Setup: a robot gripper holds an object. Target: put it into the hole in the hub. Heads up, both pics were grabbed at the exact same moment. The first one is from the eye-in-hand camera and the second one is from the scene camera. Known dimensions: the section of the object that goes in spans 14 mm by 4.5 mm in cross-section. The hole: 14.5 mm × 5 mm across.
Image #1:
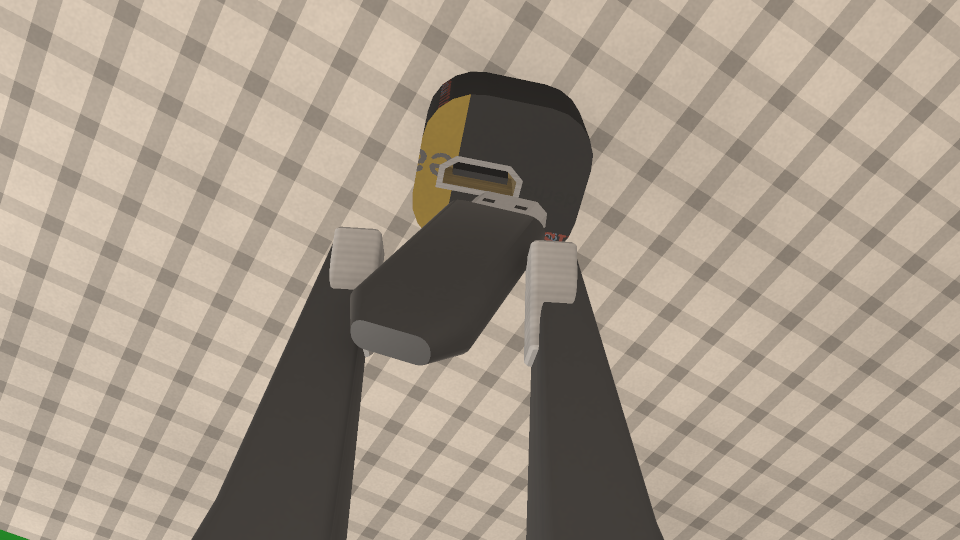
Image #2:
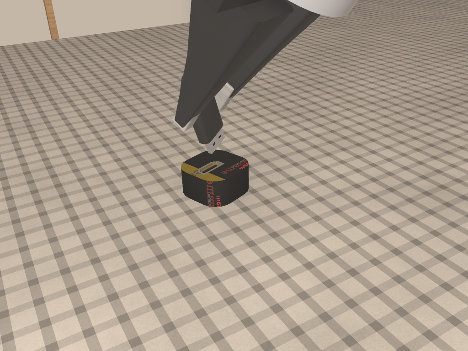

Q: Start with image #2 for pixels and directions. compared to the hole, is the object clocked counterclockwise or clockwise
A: counterclockwise
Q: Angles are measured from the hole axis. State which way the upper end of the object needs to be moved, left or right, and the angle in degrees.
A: Right, 13 degrees
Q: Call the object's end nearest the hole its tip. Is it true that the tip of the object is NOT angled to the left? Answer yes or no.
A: yes
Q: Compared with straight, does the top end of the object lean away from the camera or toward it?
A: toward
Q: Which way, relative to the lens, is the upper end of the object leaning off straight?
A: Toward the lens
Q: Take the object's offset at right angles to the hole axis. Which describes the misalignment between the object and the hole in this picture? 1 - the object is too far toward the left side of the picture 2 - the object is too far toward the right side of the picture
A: 2
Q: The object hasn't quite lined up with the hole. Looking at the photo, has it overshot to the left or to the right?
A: It has overshot to the right.
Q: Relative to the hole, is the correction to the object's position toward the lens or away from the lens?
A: Toward the lens
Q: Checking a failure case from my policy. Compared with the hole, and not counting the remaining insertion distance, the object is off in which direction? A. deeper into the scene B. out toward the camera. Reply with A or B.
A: A
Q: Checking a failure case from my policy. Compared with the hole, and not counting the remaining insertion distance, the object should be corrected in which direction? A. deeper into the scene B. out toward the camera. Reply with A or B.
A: B
